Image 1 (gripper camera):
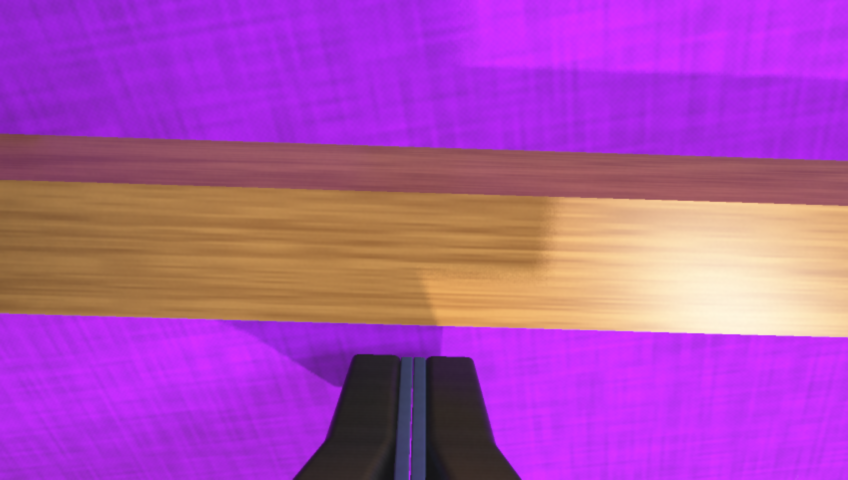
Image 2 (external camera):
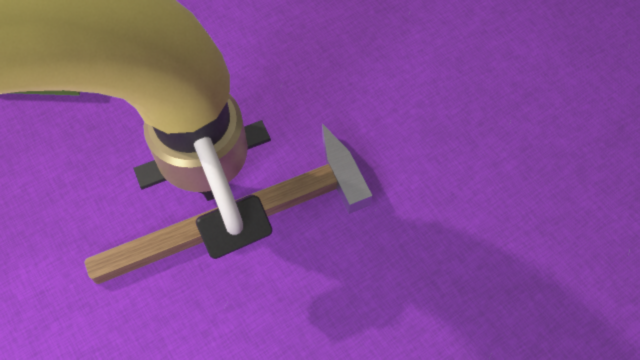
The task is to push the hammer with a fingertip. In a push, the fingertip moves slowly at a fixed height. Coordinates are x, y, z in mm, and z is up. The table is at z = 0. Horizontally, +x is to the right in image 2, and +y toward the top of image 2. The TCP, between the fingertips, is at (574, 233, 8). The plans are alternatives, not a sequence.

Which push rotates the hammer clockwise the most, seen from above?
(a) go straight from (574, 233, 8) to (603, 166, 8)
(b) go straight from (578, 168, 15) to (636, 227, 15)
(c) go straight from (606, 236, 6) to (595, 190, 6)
(b)
